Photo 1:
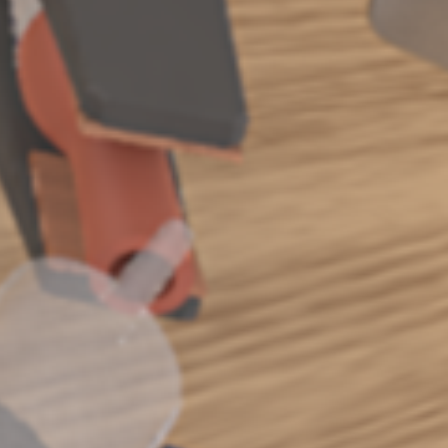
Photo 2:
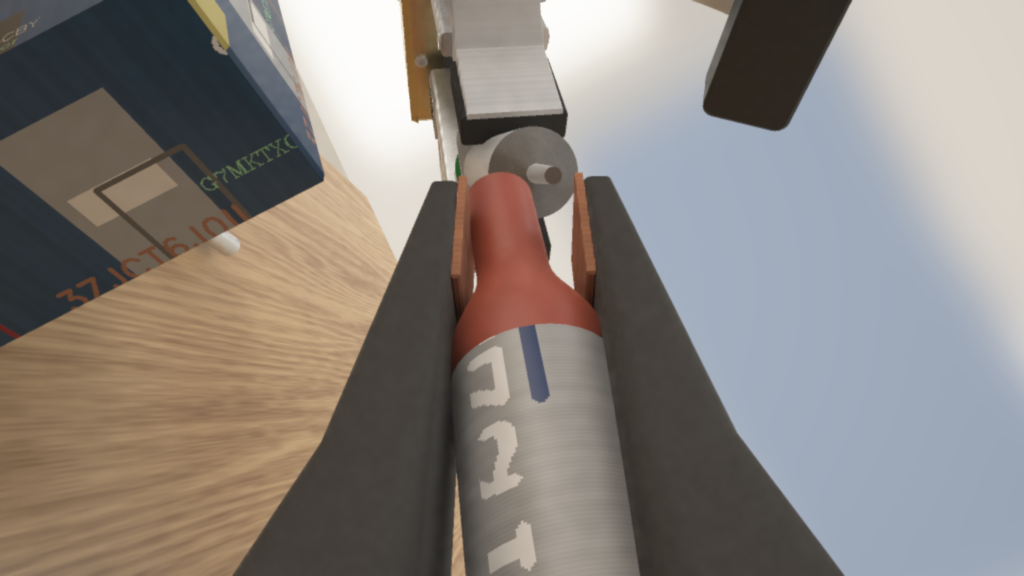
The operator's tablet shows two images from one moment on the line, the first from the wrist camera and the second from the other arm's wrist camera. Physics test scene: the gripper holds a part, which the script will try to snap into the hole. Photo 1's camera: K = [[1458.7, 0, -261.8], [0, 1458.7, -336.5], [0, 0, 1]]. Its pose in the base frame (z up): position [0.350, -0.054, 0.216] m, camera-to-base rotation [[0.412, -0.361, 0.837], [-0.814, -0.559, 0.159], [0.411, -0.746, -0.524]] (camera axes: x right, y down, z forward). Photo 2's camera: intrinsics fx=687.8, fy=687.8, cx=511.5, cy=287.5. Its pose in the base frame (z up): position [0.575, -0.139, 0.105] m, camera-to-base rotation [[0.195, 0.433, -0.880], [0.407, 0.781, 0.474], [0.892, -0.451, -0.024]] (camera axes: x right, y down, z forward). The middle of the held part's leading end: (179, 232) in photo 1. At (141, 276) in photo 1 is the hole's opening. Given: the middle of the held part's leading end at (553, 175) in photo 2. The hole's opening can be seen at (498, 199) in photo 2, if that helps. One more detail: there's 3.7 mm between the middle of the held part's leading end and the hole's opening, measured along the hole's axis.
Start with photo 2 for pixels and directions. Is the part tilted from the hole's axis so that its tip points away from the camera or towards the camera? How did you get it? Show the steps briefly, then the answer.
Tip at (553, 175)
50 mm back along its center line: (512, 170)
If it were straight, that would be at (512, 43)
The difference has a component of 103.9 px away from the camera
At about 3.94 px/mm, that's 103.9 / 3.94 = 26.4 mm
Its back end leans asin(26.4 / 50) = 32° that way, so its tip points towards the camera
So: towards

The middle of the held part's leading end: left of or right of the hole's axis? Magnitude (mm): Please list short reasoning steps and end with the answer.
Tip at (553, 175), hole at (498, 199)
Gap along the axis ≈ 3.7 mm
Pushed straight in, it lands at (557, 188)
Its miss has a component of 59.3 px right
Scale that way ≈ 6.23 px/mm
Offset = 59.3 / 6.23 = 9.5 mm
So: 9.5 mm right

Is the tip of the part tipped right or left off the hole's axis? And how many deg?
8° right

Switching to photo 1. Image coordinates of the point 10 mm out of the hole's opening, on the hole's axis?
(156, 353)

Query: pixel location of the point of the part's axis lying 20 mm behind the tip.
(85, 352)

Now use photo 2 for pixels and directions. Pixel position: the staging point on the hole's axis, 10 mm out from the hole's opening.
(491, 164)

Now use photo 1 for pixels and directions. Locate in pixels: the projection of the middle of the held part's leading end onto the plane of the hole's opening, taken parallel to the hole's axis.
(173, 206)

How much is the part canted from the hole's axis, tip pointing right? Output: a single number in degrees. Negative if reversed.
31

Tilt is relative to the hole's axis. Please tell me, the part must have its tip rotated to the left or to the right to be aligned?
To the left.
